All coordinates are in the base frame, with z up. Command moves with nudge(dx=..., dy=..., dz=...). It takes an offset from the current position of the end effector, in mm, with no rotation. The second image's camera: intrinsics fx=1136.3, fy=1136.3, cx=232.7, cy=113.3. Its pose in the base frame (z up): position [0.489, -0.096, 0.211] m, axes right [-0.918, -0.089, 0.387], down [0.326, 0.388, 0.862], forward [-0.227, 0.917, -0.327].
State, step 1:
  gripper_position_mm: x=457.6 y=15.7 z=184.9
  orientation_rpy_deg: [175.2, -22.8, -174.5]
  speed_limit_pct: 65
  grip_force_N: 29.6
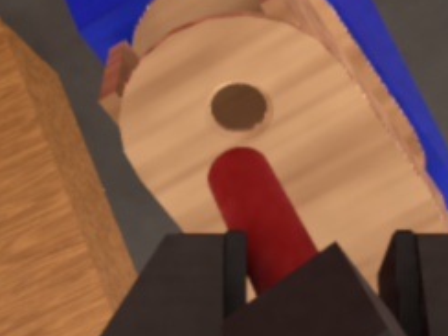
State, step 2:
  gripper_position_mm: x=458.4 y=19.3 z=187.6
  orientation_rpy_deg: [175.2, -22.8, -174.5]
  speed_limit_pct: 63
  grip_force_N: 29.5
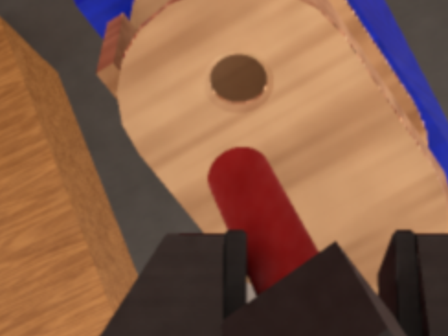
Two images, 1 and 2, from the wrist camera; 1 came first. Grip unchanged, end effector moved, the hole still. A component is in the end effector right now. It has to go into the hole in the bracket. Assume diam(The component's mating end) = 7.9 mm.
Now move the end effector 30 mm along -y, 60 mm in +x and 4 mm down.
nudge(dx=60.0, dy=-30.0, dz=-4.0)
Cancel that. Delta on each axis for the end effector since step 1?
x=0.8 y=3.6 z=2.7
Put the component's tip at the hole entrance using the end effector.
nudge(dx=-8.7, dy=14.6, dz=-17.2)
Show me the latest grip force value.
29.5 N
